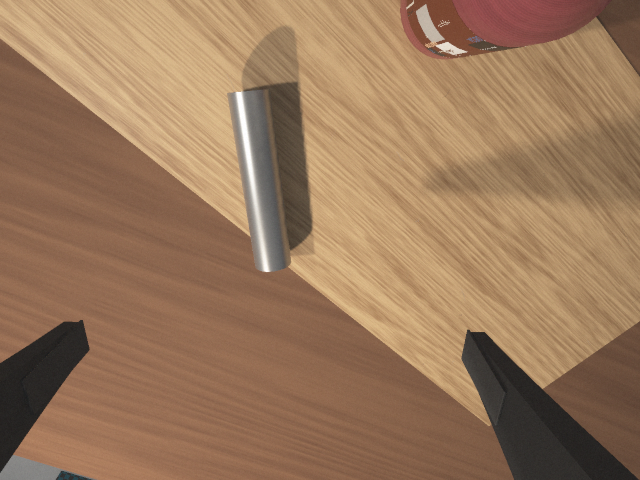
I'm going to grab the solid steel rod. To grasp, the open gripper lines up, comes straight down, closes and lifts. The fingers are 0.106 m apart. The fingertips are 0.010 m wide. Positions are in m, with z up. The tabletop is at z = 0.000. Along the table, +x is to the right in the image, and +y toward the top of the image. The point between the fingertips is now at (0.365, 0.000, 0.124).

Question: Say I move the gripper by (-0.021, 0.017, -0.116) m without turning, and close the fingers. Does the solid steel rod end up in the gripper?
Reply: Yes

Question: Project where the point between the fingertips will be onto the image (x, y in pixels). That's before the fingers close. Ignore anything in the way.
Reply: (258, 183)

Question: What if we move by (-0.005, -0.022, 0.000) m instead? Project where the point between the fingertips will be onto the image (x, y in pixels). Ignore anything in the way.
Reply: (262, 401)

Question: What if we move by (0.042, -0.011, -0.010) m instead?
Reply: (413, 347)

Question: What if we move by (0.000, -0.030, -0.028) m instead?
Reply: (287, 360)
